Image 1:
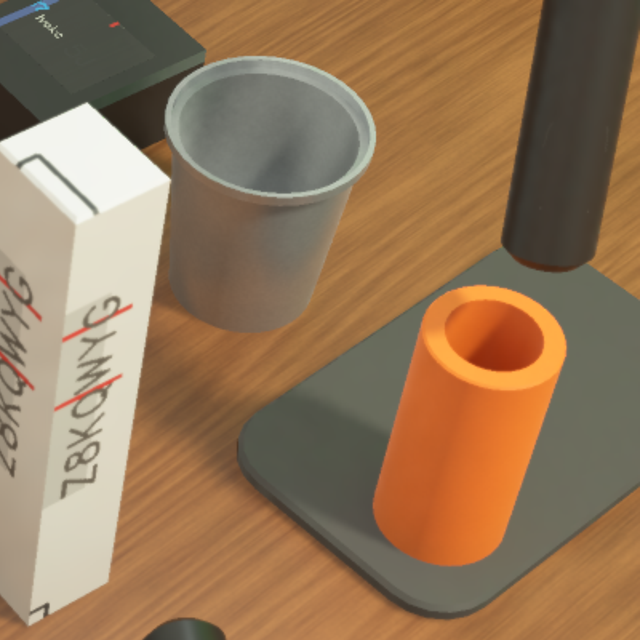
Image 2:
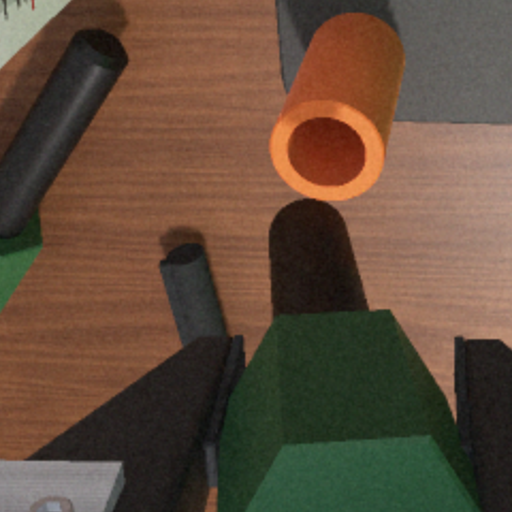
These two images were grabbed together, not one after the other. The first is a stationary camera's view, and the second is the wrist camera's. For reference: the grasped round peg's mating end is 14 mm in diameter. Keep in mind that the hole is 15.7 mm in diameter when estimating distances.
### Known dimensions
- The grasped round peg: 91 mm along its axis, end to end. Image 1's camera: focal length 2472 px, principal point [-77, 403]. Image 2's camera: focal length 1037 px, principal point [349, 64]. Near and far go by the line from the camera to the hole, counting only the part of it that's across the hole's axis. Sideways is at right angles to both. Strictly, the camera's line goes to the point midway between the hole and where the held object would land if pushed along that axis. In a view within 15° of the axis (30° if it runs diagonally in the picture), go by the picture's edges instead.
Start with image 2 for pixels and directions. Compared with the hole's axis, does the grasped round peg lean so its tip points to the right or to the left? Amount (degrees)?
Left, 9°
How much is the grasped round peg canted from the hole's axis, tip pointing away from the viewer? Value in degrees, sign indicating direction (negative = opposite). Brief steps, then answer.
Tip at [307, 232]
50 mm back along its center line: [327, 358]
If it were straight, that would be at [242, 441]
The difference has a component of 87.9 px toward the viewer
At about 5.6 px/mm, that's 87.9 / 5.6 = 15.7 mm
Its back end leans asin(15.7 / 50) = 18° that way, so its tip points away from the viewer
Answer: 18
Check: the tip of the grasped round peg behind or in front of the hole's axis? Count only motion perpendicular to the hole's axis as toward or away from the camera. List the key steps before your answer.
Image 2: tip at [307, 232], hole at [326, 152]
Image 1: tip at [545, 258], hole at [494, 335]
Let g be the gap along the axis, d the offset away from image 2's camera, and s the offset to the right in image 2
s ≈ 1.1 mm
In image 2 it looks 14.6 mm out along the axis: 0.52 g + 0.85 d = 14.6
In image 1 it looks 13.2 mm out along the axis: 0.71 g - 0.51 d + 0.48 s = 13.2
Solving: g = 21.0 mm, d = 4.3 mm
Answer: Behind
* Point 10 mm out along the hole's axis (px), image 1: [508, 290]
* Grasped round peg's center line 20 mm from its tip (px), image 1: [568, 134]
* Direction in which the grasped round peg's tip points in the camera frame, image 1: [-0.05, 0.88, 0.47]
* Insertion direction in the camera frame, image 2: [0.14, -0.42, 0.90]
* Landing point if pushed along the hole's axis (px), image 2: [326, 172]
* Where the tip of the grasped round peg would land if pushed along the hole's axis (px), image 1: [515, 352]
